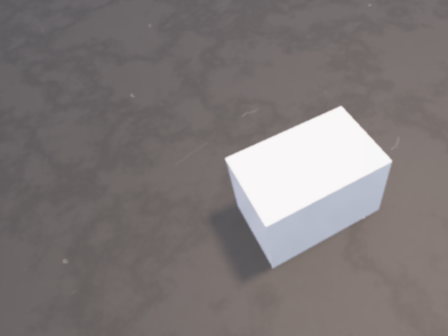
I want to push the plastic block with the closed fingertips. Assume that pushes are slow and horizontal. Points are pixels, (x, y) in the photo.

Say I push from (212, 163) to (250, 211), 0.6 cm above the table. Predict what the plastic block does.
It slides, and turns counterclockwise by about 30° (seen from above).
